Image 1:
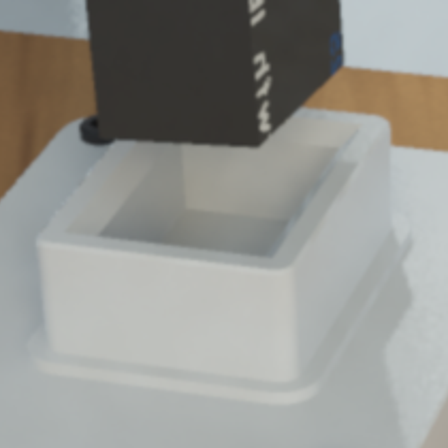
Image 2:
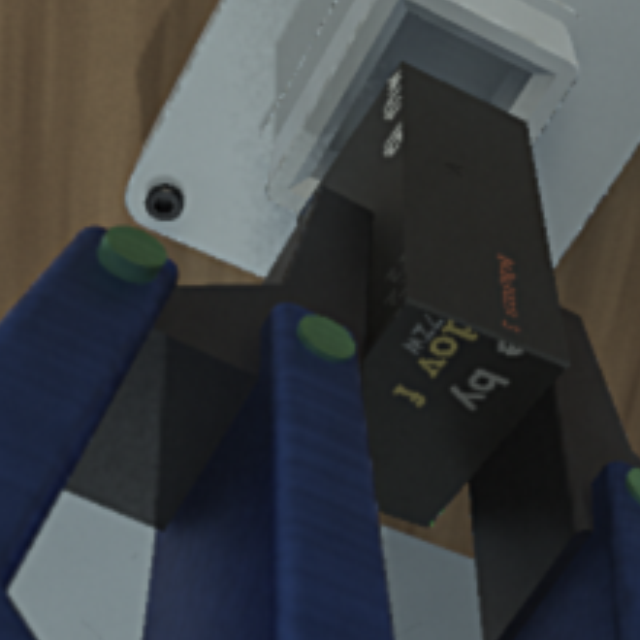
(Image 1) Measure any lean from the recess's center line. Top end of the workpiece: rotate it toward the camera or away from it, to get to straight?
Toward
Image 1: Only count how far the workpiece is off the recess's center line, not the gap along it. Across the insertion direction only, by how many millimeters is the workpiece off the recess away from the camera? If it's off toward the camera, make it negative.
+0.6 mm
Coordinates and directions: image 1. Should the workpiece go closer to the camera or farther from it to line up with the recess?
Closer
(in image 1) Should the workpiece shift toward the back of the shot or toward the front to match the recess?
Toward the front
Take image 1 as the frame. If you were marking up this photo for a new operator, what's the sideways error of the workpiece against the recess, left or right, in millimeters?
Right, 1.2 mm
